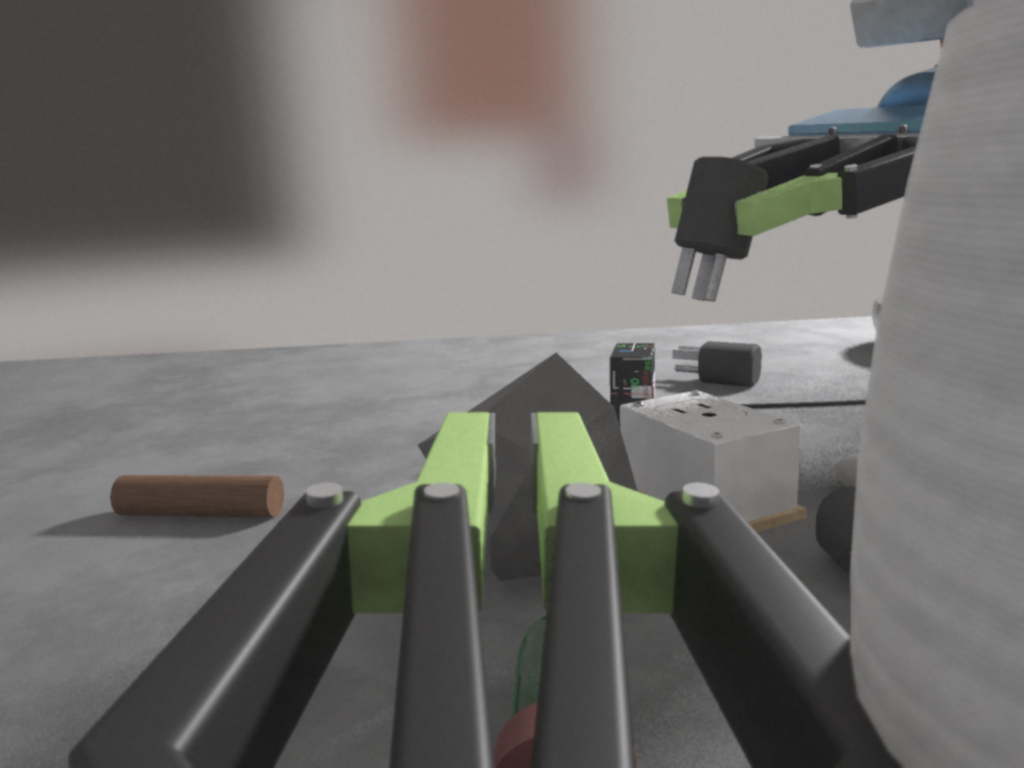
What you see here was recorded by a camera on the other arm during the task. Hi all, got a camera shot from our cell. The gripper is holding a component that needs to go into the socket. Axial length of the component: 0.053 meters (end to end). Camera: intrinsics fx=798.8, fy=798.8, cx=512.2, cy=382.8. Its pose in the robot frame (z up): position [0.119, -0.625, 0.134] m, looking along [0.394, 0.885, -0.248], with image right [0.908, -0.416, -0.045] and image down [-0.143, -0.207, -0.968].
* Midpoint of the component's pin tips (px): x=697, y=298
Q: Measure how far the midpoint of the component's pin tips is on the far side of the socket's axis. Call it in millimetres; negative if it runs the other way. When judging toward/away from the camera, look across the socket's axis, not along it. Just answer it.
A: 2
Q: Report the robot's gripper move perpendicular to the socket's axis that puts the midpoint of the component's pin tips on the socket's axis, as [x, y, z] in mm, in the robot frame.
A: [0.1, -2.0, 0.0]
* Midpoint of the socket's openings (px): x=699, y=411
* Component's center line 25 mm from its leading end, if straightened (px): x=698, y=235
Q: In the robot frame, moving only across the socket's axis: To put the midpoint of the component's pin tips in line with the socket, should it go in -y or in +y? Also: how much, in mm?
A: 2 mm -y
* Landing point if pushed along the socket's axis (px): x=696, y=410
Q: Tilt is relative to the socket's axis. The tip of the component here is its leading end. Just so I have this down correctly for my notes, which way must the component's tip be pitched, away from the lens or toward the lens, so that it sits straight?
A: Away
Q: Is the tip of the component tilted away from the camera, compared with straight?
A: No
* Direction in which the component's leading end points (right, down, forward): [-0.22, 0.97, 0.11]
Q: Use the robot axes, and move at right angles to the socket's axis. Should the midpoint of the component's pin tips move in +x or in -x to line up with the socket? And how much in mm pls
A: 0 mm
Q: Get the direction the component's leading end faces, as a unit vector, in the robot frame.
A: [-0.30, -0.01, -0.95]
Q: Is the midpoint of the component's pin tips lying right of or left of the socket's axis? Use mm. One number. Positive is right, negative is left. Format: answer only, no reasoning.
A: -1
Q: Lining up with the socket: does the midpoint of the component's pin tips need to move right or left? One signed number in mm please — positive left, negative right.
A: -1
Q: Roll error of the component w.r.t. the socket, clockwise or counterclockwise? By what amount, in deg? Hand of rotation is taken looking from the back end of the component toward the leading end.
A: 10 degrees counterclockwise
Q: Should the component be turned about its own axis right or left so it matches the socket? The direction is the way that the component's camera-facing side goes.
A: Left
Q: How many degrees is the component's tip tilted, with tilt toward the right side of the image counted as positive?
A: -13°
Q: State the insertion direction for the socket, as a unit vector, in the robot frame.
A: [0.00, 0.00, -1.00]
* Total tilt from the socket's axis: 17 degrees
